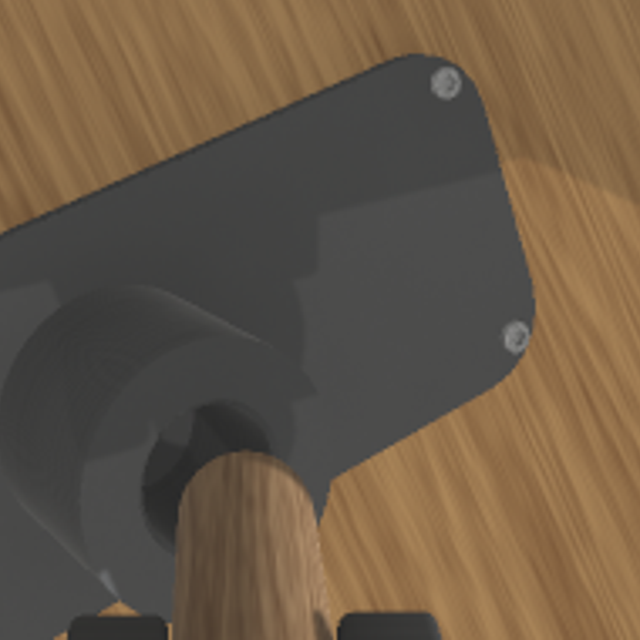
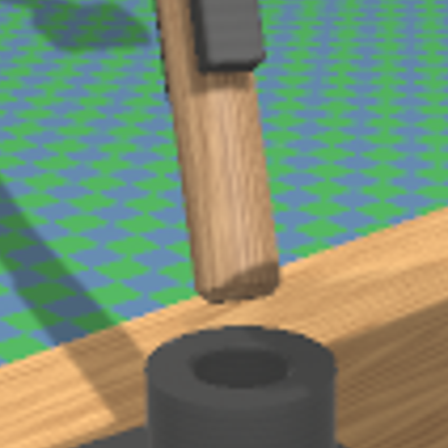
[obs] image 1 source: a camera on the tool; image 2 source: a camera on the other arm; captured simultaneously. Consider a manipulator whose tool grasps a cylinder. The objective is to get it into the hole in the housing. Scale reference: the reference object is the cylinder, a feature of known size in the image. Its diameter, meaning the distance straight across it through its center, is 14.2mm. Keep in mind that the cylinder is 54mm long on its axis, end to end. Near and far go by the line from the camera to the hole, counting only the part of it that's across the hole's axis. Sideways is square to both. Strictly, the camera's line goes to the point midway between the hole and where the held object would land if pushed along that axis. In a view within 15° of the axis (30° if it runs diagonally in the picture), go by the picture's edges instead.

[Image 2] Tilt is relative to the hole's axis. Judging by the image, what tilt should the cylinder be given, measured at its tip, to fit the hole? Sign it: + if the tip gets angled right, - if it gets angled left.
-7°
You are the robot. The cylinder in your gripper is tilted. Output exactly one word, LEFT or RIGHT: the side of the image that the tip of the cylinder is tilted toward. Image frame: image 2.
RIGHT
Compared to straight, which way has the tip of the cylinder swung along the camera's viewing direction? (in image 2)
Toward the camera
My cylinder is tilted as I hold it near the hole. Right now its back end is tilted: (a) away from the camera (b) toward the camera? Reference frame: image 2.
a
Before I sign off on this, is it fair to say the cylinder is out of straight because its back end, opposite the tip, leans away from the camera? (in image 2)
Yes
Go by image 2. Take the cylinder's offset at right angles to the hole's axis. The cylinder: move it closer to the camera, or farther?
Closer
